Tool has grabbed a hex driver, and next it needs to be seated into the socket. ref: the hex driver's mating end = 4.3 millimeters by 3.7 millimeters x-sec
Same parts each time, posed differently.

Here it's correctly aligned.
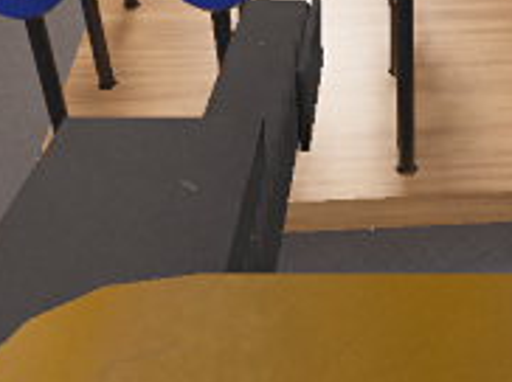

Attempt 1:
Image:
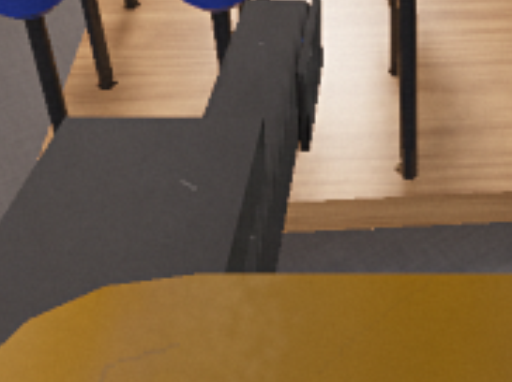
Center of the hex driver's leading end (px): [409, 175]
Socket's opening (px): [406, 168]
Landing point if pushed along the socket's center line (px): [409, 179]
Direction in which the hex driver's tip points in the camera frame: [0.02, 0.84, 0.54]
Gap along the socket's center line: 1 mm

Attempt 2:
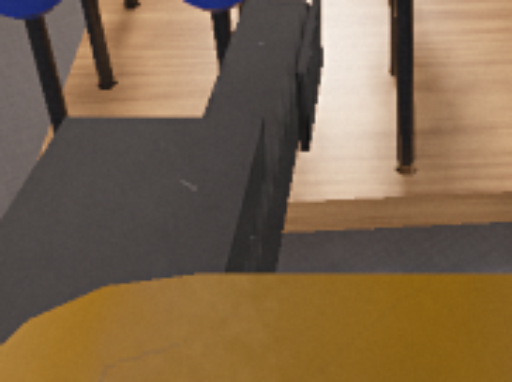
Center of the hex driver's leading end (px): [406, 161]
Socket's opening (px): [406, 168]
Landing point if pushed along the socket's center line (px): [406, 168]
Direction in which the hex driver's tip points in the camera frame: [0.02, 0.84, 0.54]
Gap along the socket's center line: 2 mm

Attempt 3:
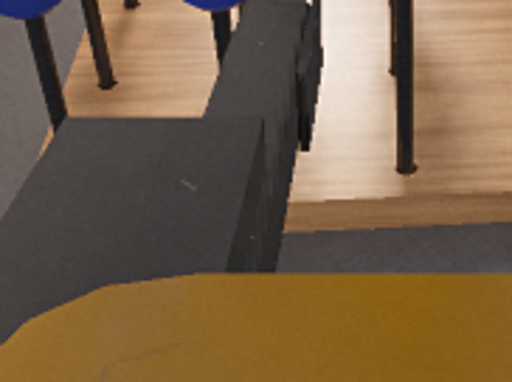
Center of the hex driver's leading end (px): [405, 167]
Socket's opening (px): [406, 168]
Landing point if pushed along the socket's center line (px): [405, 168]
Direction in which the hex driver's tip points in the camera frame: [0.02, 0.85, 0.53]
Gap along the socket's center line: 0 mm

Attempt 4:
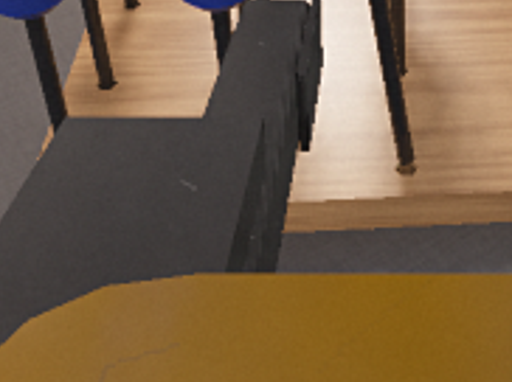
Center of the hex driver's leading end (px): [406, 160]
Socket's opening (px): [406, 168]
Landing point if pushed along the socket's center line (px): [406, 164]
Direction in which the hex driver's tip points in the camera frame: [0.14, 0.84, 0.53]
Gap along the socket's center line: 1 mm

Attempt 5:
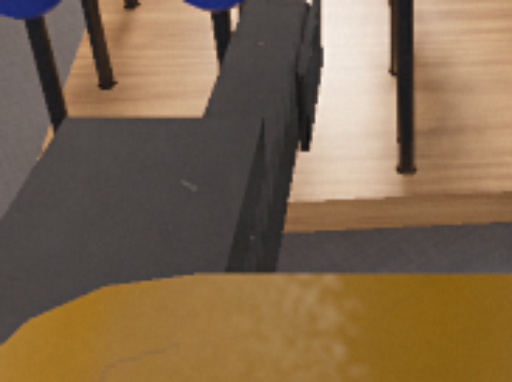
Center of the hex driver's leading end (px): [406, 167]
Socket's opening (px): [406, 168]
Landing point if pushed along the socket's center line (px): [406, 168]
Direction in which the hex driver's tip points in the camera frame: [0.02, 0.84, 0.54]
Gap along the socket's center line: 0 mm

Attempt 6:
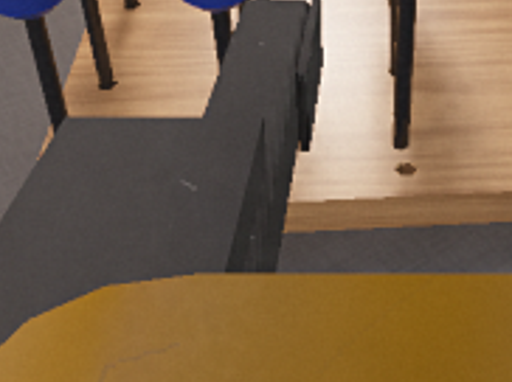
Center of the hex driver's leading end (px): [400, 145]
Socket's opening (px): [406, 168]
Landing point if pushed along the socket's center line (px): [400, 166]
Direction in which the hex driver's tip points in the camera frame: [-0.03, 0.84, 0.55]
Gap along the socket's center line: 7 mm

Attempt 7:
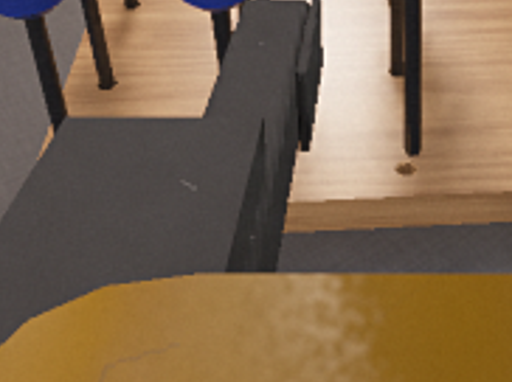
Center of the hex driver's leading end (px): [413, 151]
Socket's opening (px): [406, 168]
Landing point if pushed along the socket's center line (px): [413, 170]
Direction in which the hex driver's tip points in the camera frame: [0.02, 0.84, 0.54]
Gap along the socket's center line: 6 mm
